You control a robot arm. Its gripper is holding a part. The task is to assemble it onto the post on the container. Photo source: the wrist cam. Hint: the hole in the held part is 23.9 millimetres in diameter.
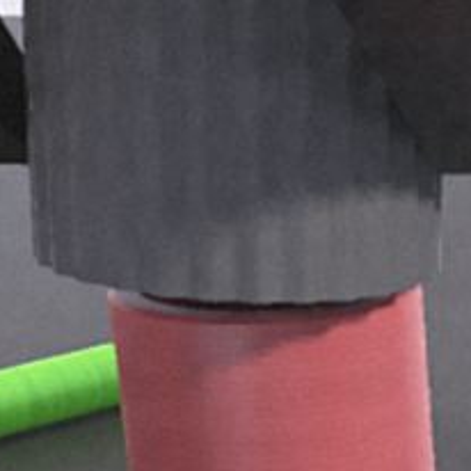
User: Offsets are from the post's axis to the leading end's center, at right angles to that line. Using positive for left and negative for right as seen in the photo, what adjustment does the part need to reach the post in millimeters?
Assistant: -2 mm
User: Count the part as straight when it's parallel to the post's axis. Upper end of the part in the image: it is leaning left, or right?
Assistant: right
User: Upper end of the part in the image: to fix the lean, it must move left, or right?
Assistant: left
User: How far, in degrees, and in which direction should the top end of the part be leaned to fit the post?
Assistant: 5° to the left
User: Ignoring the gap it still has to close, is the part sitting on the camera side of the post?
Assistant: Yes
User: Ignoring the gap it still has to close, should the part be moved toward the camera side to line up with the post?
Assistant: No
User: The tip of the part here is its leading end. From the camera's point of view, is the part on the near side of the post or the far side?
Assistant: The near side.
